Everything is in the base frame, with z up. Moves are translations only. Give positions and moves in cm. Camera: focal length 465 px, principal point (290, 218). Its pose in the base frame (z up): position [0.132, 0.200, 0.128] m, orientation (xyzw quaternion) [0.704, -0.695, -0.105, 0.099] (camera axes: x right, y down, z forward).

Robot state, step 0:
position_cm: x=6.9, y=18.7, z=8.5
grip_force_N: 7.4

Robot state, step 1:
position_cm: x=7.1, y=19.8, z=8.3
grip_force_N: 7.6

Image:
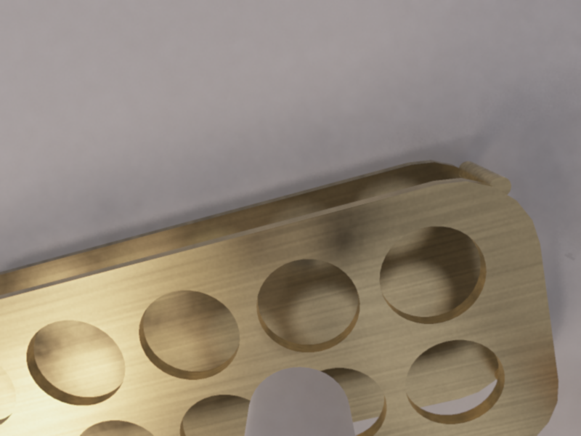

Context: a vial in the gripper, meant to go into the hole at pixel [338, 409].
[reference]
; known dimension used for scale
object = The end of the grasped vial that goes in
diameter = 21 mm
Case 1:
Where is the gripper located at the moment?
x=7.1, y=19.8, z=8.3

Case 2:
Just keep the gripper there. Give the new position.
x=7.1, y=19.8, z=8.3
